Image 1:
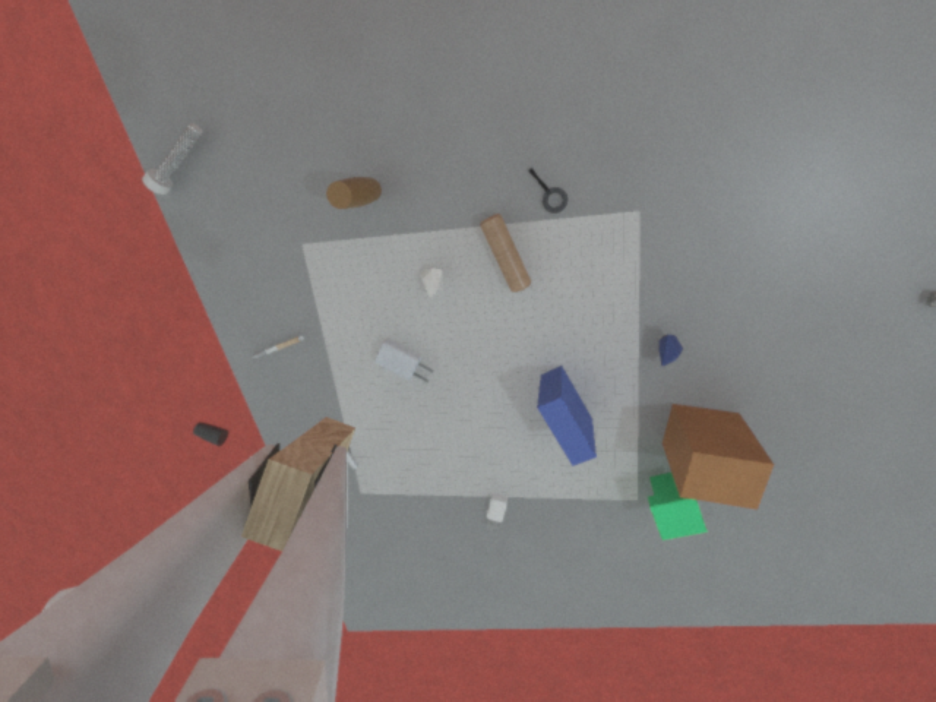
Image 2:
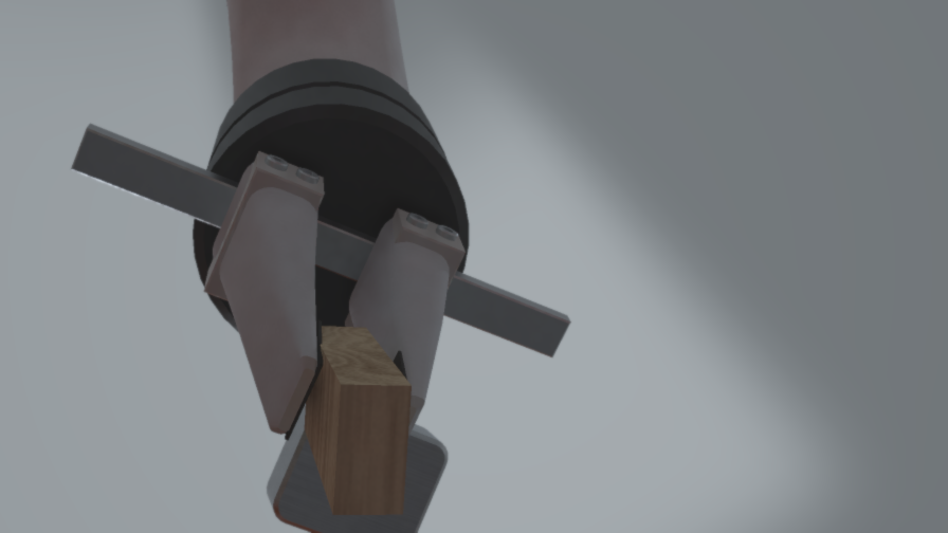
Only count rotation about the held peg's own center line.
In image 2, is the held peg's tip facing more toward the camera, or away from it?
toward
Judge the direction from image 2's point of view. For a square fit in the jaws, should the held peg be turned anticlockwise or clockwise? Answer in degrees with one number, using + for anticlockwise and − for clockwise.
-19
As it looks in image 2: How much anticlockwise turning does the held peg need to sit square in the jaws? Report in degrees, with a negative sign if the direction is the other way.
-19
